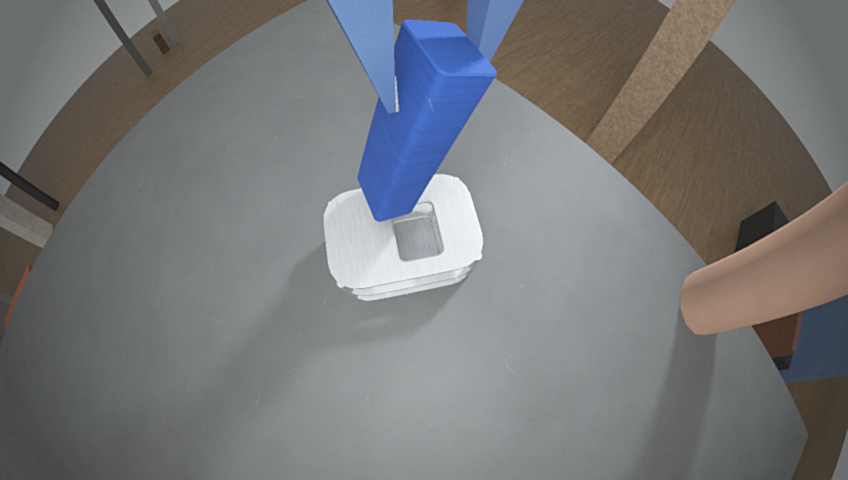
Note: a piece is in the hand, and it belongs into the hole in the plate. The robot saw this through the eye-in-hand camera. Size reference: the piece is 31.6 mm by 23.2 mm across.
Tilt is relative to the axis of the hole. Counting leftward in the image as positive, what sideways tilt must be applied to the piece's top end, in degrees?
18°

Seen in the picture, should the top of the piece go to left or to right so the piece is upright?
left

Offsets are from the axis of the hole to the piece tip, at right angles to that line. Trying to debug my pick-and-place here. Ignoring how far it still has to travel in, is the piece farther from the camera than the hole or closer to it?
Farther

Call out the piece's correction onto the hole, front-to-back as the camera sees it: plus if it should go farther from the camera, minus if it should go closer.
-20.5 mm

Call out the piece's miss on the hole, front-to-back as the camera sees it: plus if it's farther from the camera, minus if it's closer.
+20.5 mm

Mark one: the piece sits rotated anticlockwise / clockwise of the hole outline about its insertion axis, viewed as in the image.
anticlockwise

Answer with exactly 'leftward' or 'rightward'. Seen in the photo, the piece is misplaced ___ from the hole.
leftward

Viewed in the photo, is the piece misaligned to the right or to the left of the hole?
Left
